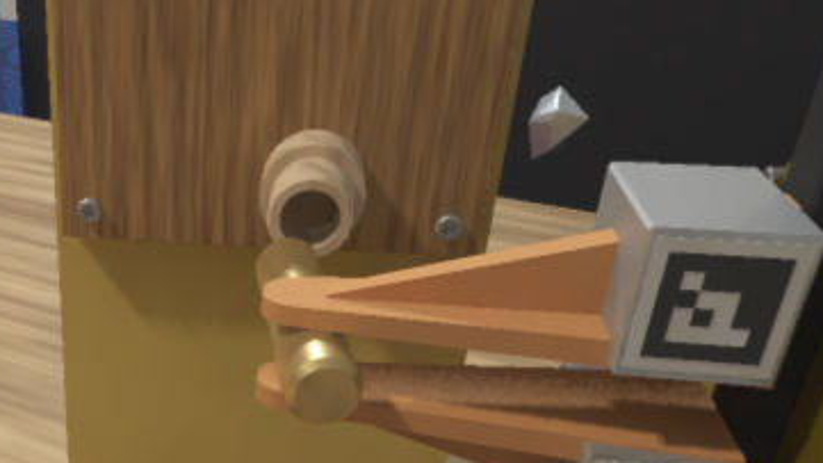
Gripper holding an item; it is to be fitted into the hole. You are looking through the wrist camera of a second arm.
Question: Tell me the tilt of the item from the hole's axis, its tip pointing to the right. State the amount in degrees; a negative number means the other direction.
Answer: -9
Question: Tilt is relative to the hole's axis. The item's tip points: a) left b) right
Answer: a
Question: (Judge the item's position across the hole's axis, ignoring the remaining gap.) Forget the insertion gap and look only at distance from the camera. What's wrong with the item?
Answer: Too far from the camera.
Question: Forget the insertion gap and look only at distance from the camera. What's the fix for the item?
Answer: Move it toward the camera.
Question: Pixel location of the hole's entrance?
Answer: (310,220)
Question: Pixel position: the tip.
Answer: (286,264)
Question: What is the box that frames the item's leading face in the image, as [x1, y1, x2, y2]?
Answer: [261, 241, 310, 287]
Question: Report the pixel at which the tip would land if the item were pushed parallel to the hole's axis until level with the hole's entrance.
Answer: (289,239)
